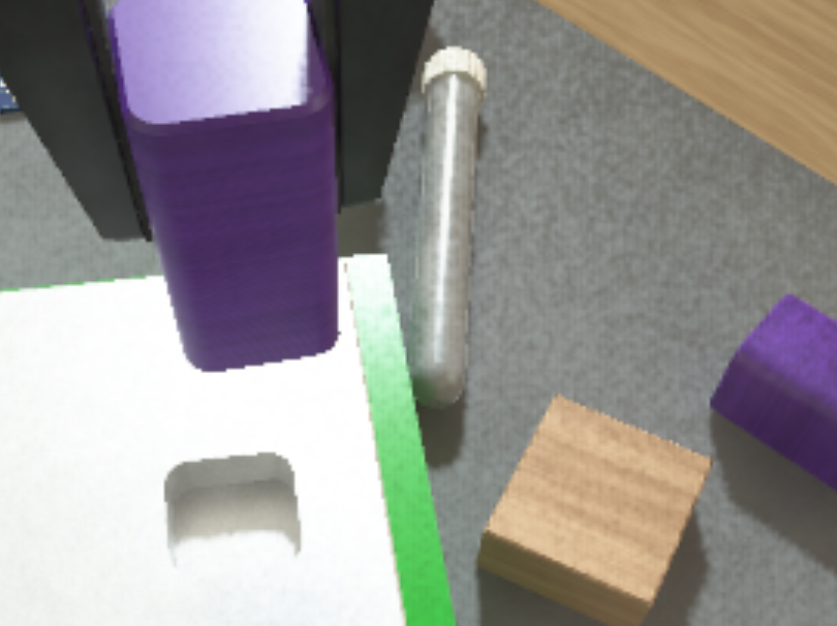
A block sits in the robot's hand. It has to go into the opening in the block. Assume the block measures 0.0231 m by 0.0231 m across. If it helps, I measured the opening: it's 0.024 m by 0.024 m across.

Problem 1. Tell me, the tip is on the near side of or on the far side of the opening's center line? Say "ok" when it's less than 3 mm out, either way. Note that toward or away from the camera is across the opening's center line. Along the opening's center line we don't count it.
far side
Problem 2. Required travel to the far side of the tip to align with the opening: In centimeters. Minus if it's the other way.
-0.9
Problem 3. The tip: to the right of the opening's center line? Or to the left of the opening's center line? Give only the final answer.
right
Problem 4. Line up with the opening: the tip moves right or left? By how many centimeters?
1.0 cm left
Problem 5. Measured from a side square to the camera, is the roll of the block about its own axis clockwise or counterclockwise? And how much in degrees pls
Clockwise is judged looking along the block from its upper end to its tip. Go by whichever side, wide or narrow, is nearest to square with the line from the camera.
3° counterclockwise
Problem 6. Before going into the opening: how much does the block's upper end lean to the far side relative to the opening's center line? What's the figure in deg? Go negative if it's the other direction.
0
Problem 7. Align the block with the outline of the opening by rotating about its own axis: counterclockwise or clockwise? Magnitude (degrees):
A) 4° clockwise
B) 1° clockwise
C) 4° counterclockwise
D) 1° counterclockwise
A
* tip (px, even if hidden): (254, 305)
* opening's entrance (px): (232, 512)
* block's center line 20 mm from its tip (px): (240, 203)
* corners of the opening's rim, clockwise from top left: (162, 463), (291, 449), (305, 562), (170, 579)
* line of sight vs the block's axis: 40°
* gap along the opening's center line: 4.3 cm
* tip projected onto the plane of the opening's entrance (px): (276, 461)
